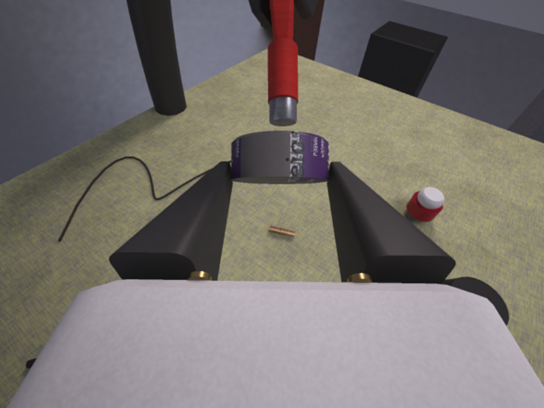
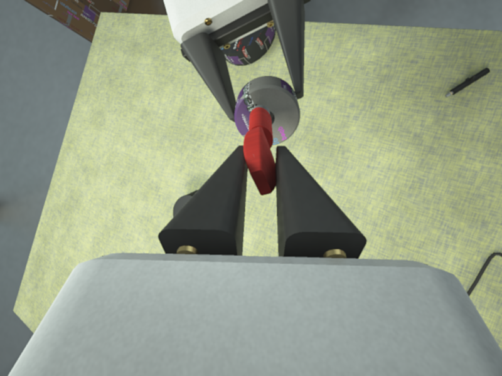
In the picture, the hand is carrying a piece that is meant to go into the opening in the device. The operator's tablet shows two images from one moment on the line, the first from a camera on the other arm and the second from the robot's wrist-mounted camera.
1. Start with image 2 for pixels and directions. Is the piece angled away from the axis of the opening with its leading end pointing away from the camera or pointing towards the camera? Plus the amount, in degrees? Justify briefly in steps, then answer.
Leading end at (260, 113)
50 mm back along its center line: (261, 166)
If it were straight, that would be at (260, 167)
The difference has a component of 0.8 px towards the camera
At about 1.87 px/mm, that's 0.8 / 1.87 = 0.4 mm
Its rear end leans asin(0.4 / 50) = 0° that way
Final answer: 0 degrees

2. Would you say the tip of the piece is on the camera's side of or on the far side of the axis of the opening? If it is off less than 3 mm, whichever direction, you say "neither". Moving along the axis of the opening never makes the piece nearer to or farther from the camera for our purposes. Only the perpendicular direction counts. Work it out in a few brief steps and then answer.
Image 2: leading end at (260, 113), opening at (265, 118)
Image 1: leading end at (283, 122), opening at (282, 142)
Let g be the gap along the axis, d the offset away from image 2's camera, and s the offset to the right in image 2
s ≈ -2.9 mm
In image 2 it looks -3.0 mm out along the axis: 0.45 g + 0.89 d + 0.02 s = -3.0
In image 1 it looks 7.4 mm out along the axis: 0.98 g - 0.2 d - 0.08 s = 7.4
Solving: g = 6.0 mm, d = -6.3 mm
Final answer: camera's side

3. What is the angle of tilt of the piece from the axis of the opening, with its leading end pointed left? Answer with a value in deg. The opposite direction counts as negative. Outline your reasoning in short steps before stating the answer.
Leading end at (260, 113)
50 mm back along its center line: (261, 166)
If it were straight, that would be at (260, 167)
The difference has a component of 1.1 px right
At about 2.37 px/mm, that's 1.1 / 2.37 = 0.5 mm
Its rear end leans asin(0.5 / 50) = 1° that way, so its leading end points left
Final answer: +1
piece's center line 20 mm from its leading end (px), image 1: (282, 70)
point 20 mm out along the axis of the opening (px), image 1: (282, 93)
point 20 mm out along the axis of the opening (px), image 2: (265, 136)
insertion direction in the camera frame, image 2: [0.03, -0.68, 0.73]
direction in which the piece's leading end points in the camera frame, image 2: [0.02, -0.67, 0.74]
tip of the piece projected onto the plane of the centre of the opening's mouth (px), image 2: (260, 108)
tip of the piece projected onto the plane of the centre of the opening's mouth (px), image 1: (283, 138)
